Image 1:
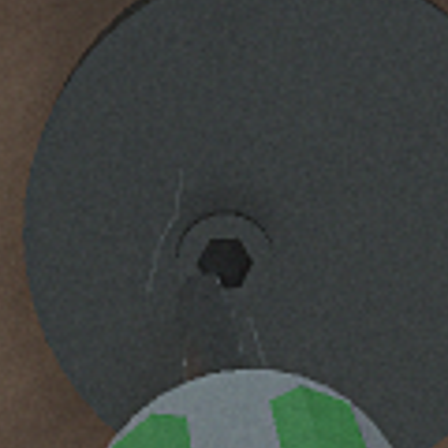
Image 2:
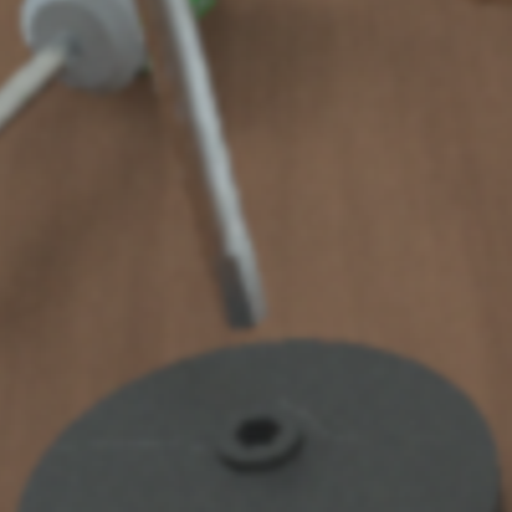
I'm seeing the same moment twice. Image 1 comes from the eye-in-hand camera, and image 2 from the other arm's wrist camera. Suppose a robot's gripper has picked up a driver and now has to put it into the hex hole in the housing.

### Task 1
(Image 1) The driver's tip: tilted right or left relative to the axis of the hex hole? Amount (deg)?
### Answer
3° left
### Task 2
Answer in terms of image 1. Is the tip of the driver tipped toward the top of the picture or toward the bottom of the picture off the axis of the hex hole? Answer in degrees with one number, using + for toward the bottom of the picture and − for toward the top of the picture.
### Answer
-1
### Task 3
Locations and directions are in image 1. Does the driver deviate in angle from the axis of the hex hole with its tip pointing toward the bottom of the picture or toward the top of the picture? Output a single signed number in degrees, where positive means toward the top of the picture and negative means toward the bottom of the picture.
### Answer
1
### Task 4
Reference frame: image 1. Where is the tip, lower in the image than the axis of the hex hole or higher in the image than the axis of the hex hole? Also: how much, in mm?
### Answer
0 mm
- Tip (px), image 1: [201, 297]
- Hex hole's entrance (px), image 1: [224, 263]
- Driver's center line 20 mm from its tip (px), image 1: [213, 358]
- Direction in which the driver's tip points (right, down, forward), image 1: [-0.11, 0.01, 0.99]
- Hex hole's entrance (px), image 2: [257, 432]
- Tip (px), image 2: [245, 318]
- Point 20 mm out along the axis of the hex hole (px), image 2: [225, 281]
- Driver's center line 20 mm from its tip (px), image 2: [202, 161]
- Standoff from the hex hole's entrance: 14 mm
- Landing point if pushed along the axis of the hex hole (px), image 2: [266, 419]
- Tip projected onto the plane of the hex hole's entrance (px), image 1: [202, 266]
